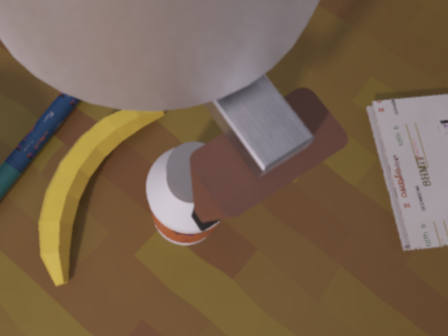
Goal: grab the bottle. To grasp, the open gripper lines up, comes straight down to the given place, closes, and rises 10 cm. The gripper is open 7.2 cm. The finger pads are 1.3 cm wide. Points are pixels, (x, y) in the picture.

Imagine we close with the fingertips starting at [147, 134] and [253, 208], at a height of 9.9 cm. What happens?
It's held firmly, and lifts cleanly.
